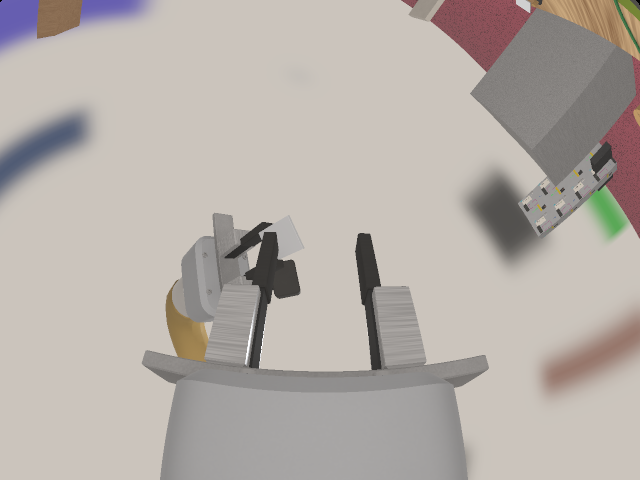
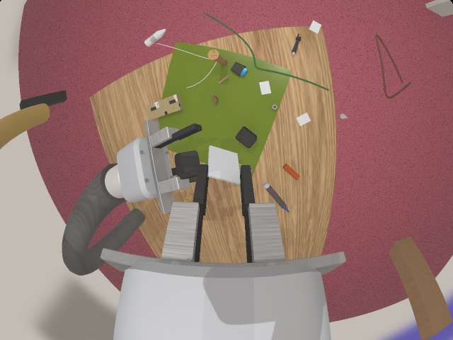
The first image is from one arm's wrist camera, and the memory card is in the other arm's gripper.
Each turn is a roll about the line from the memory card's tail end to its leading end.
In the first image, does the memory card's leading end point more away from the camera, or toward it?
toward

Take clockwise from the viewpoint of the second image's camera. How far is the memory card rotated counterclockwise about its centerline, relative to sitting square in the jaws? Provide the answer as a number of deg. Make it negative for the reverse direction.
-22
